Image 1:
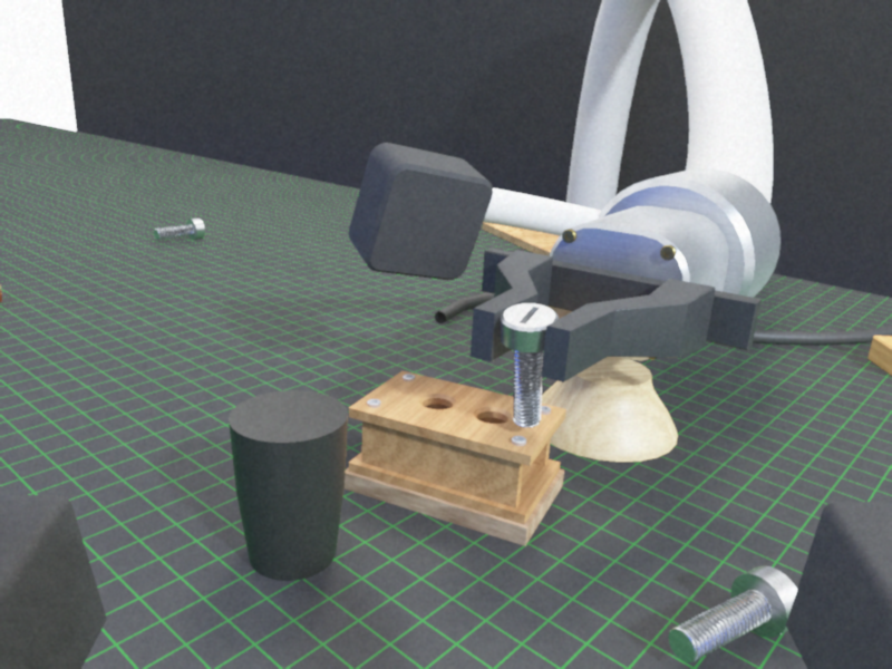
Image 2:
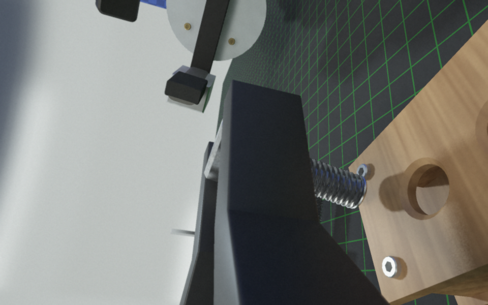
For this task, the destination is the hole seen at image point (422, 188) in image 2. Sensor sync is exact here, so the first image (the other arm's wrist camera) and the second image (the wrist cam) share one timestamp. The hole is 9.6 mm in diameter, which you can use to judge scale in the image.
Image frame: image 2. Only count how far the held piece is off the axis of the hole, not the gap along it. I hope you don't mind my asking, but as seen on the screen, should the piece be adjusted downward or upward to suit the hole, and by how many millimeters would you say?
Upward, 3.3 mm
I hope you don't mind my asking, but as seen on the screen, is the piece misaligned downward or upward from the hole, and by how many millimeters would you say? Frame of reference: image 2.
Downward, 3.3 mm
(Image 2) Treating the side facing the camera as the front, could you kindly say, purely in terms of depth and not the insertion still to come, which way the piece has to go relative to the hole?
Toward the front
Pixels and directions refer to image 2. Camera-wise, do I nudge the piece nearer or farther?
nearer
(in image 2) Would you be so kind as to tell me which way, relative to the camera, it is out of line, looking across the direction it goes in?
Away from the camera
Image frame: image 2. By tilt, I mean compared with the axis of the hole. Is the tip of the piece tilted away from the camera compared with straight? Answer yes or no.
no
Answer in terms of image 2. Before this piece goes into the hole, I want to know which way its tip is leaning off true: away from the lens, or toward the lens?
Toward the lens
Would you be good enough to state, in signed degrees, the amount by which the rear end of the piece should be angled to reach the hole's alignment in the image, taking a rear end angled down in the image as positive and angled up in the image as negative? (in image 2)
+8°
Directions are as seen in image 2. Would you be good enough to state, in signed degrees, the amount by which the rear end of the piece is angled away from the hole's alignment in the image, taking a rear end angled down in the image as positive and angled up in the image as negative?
-8°
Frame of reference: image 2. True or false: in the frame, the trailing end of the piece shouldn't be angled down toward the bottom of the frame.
False
